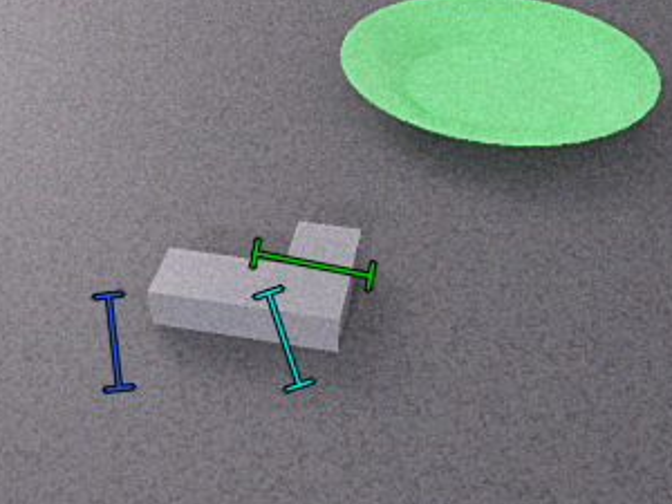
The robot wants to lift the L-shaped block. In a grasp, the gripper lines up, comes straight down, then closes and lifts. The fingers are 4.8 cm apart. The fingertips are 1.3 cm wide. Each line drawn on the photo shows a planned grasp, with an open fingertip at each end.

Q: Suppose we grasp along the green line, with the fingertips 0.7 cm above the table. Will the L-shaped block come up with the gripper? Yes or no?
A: Yes
